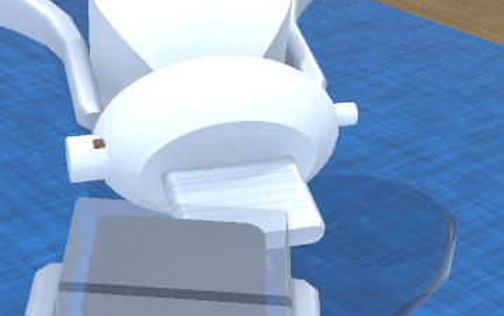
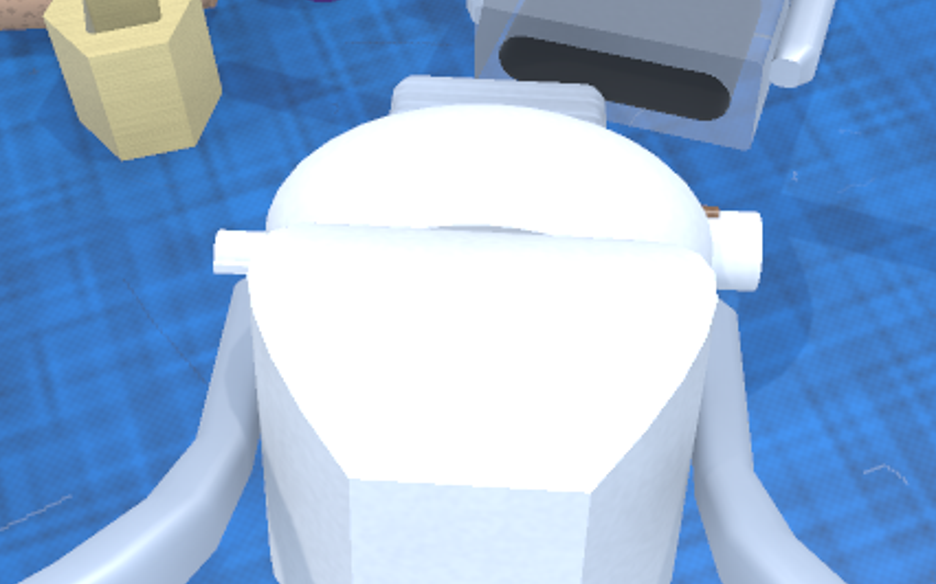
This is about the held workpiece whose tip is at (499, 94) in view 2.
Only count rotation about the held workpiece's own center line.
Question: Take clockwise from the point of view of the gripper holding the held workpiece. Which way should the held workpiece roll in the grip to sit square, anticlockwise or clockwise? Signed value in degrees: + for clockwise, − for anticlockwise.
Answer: 0
